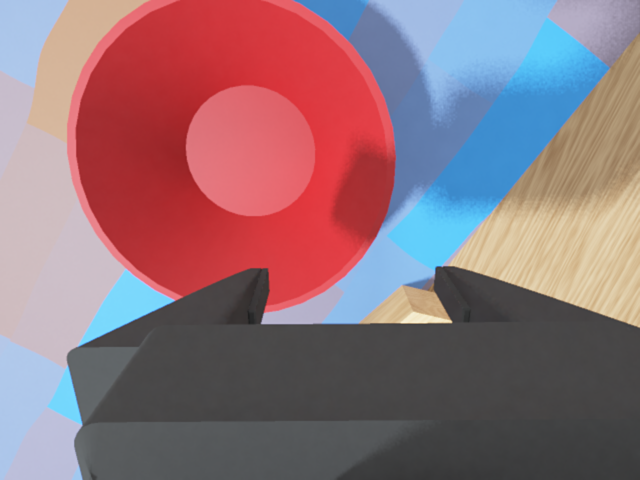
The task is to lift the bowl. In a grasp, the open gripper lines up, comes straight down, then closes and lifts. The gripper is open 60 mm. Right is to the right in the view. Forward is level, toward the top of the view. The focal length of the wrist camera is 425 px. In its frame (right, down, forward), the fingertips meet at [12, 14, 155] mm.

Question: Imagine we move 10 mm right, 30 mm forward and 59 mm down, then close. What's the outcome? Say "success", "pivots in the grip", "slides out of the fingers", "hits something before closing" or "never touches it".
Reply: pivots in the grip
